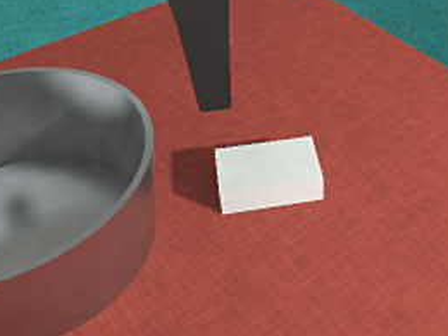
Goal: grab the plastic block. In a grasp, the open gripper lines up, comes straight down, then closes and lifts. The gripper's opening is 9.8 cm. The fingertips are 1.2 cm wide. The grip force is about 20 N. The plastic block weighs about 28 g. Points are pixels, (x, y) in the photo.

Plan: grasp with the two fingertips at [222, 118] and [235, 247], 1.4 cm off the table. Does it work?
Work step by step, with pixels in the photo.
Way in: clear.
The fingers overlap it by 0.4 cm from their tips.
Width at the pads: 3.2 cm
Once gripped, the pads press on it head-on.
Weight: about 28 g
Center of mass: [268, 174], 2.3 cm horizontally from the middle of where it's gripped
The pads can hold that.
Answer: Yes.
